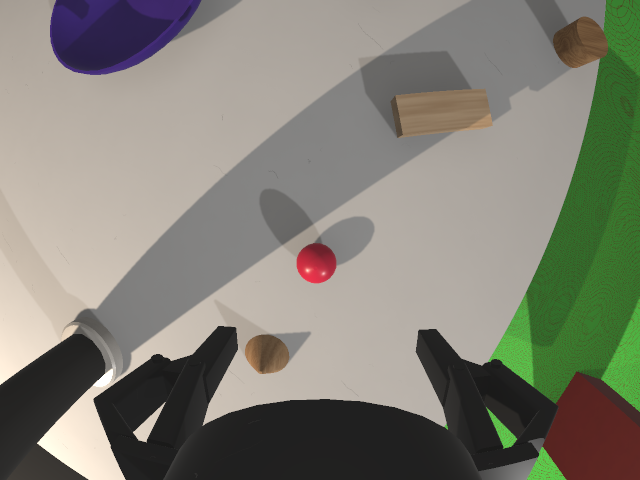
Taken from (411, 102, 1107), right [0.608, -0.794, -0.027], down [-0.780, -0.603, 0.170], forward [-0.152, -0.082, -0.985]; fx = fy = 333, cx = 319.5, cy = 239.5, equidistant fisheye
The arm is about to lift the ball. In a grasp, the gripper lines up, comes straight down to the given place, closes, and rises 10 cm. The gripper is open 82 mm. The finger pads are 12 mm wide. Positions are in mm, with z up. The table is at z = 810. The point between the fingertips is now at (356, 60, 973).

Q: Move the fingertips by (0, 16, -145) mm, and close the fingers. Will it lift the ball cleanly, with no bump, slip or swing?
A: Yes.
